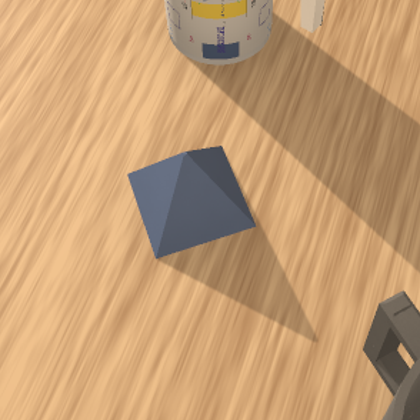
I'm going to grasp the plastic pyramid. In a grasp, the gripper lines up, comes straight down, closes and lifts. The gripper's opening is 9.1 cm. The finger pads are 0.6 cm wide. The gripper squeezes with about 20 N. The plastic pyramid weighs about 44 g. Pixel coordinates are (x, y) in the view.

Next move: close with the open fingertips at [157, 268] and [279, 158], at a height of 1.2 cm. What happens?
It slips out of the fingers as they lift.
